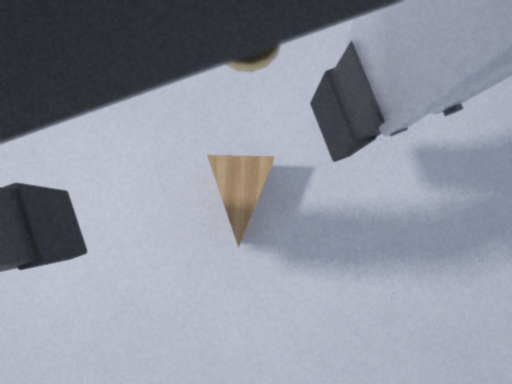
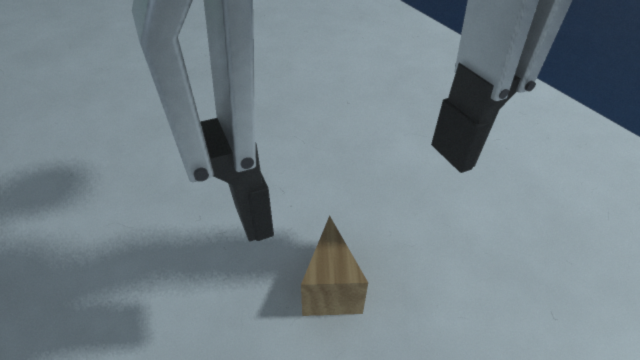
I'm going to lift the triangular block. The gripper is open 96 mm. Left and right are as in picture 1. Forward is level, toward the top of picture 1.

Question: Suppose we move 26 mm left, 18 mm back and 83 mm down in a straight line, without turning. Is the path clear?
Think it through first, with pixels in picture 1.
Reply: Path of the gripper's tip: (201, 176) to (178, 223)
Height above the table: 91 mm to 8 mm
After 61 mm, a finger hits the triangular block at (273, 157).
Answer: No.
